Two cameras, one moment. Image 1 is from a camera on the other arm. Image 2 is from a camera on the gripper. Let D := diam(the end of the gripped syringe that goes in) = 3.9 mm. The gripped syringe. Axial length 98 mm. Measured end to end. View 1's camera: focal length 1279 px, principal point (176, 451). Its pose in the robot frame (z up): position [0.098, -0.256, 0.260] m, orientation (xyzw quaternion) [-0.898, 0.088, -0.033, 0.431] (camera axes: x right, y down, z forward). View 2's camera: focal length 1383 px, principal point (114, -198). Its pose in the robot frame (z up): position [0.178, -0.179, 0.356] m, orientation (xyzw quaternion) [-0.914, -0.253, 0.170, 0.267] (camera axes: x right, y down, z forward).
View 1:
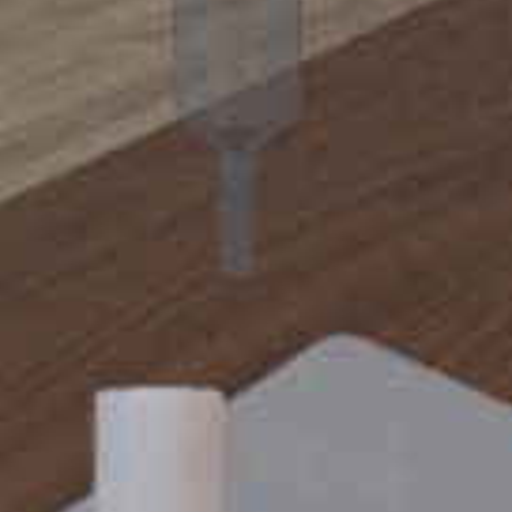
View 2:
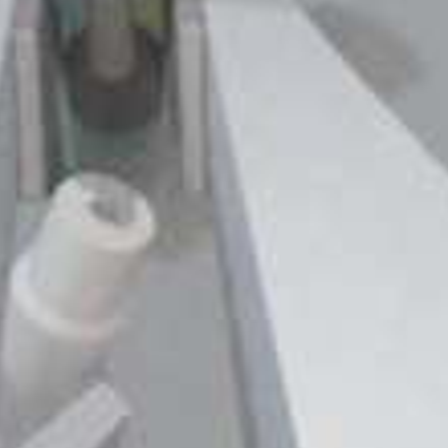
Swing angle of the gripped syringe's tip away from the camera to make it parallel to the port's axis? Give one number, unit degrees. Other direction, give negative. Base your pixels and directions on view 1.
-28
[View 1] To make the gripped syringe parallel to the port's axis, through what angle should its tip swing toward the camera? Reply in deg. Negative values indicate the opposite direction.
28
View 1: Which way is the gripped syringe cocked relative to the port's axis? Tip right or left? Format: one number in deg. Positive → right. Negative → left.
1
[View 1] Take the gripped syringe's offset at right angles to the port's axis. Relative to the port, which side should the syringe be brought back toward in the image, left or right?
Left
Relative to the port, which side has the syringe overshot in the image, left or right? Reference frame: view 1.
Right
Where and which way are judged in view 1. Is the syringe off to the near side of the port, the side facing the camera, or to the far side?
near
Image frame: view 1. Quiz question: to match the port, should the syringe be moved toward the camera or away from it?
Away from it
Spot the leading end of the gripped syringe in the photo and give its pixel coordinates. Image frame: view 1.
(237, 270)
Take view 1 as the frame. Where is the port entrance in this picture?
(159, 393)
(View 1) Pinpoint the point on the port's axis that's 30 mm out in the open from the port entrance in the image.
(158, 117)
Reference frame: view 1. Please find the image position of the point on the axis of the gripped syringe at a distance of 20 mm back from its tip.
(236, 62)
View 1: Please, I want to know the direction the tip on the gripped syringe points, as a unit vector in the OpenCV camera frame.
[0.02, 0.90, 0.44]
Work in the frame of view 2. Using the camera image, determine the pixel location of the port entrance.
(105, 210)
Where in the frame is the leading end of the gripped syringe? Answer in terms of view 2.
(121, 218)
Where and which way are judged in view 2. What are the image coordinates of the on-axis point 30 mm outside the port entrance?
(184, 33)
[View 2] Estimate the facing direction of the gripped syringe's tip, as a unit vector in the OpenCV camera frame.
[0.03, 0.70, 0.71]
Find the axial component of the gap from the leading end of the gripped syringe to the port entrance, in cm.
1.13 cm
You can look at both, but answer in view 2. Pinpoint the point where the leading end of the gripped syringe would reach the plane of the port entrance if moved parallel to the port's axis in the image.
(90, 285)
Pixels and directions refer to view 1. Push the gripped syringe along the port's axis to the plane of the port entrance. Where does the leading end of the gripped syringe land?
(238, 383)
